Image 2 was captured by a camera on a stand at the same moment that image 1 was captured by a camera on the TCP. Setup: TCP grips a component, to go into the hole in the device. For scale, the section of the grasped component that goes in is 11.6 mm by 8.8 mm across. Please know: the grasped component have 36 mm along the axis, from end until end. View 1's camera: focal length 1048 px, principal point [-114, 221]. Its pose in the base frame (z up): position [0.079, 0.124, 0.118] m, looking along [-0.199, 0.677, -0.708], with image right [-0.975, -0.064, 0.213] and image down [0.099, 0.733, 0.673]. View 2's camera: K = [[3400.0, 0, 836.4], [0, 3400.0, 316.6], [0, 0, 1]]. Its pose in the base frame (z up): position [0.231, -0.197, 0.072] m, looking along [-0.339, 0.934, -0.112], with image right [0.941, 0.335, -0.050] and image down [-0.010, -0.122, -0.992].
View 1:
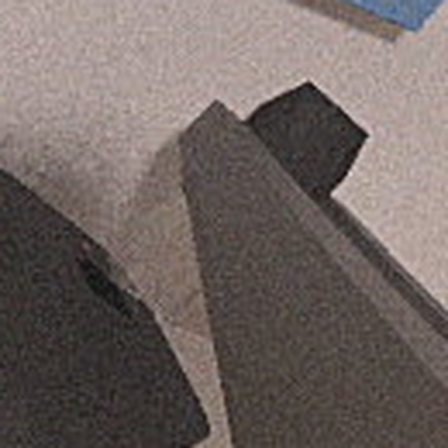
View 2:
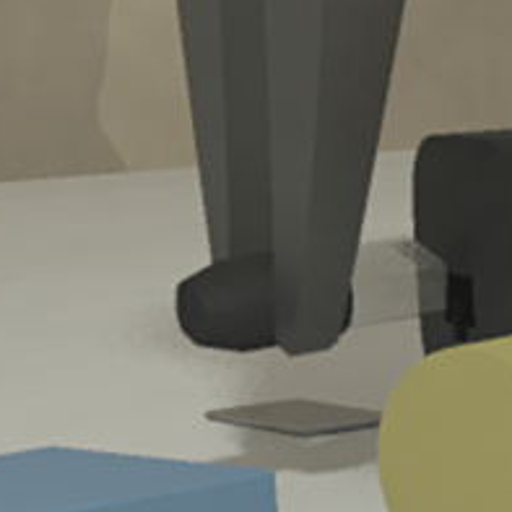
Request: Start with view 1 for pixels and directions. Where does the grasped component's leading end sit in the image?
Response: [139, 293]
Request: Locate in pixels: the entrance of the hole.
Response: [104, 289]
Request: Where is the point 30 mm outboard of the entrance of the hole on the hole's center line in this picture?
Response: [280, 161]
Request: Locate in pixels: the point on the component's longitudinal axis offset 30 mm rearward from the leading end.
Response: [303, 140]
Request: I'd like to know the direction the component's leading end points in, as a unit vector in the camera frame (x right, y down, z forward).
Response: [-0.62, 0.69, 0.38]
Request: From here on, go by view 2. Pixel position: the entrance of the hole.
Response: [458, 300]
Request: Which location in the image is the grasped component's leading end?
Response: [428, 271]
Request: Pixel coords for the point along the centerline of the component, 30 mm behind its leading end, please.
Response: [230, 306]
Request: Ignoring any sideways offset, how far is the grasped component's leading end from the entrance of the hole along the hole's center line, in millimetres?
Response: 4 mm
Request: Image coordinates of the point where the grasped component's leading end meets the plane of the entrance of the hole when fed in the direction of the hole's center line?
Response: [457, 268]
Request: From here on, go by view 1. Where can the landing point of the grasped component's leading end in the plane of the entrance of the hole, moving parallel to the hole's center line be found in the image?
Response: [115, 311]
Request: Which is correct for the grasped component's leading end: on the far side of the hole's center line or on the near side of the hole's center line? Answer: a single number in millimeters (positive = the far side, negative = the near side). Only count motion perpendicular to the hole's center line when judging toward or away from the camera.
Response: -3
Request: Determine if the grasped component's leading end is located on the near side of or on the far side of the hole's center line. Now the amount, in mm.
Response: Near side, 3 mm
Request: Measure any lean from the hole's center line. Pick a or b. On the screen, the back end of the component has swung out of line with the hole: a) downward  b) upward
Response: b
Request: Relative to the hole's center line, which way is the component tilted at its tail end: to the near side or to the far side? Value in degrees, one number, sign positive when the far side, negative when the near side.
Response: -3
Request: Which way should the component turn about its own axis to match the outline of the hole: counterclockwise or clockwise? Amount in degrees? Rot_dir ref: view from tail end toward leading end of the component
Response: Counterclockwise, 19°
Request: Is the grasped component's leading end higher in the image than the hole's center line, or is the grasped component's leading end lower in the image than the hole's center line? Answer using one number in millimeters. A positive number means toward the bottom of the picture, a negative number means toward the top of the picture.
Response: +3
